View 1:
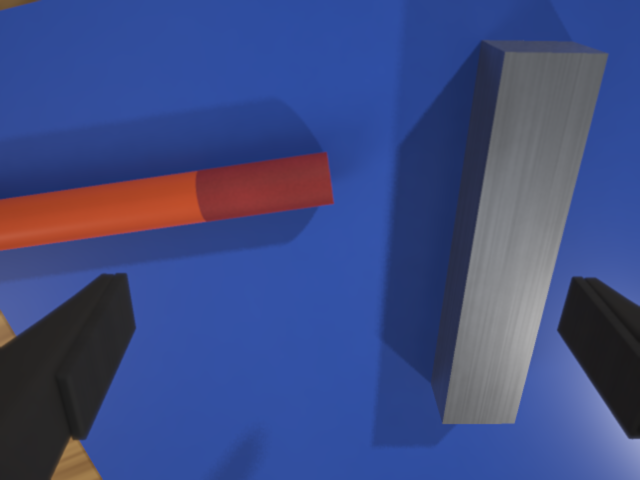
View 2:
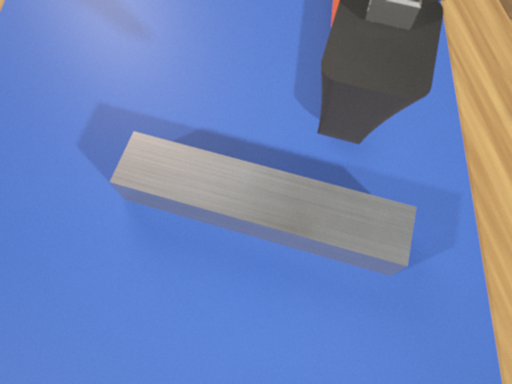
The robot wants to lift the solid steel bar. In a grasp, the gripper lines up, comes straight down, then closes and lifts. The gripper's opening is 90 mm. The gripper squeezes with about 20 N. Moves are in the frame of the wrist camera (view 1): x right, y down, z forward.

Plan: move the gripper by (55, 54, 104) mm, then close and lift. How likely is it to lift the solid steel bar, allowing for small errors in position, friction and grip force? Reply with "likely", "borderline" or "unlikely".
borderline

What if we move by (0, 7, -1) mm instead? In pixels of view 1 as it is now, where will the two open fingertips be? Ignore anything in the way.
(130, 336) and (566, 338)

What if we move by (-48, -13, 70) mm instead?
(60, 239) and (328, 241)

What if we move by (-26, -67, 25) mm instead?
(65, 25) and (420, 33)

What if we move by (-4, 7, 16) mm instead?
(137, 324) and (515, 326)

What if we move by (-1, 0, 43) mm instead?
(182, 283) and (495, 286)

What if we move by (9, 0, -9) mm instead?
(161, 306) and (629, 308)

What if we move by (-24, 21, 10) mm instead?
(37, 390) and (437, 390)
